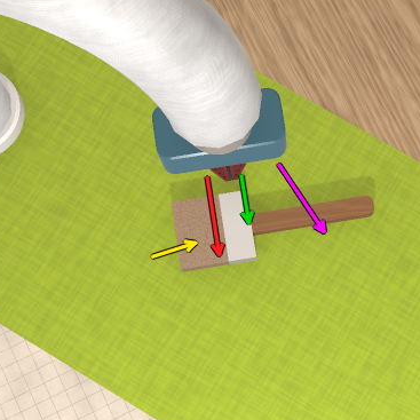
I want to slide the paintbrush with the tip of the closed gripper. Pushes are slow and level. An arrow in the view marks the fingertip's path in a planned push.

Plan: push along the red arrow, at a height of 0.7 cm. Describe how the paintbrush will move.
It slides, and turns counterclockwise by about 30° (seen from above).

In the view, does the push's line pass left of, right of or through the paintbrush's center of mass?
Left of it

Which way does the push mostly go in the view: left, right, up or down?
down

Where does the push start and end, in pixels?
From (207, 177) to (219, 254)
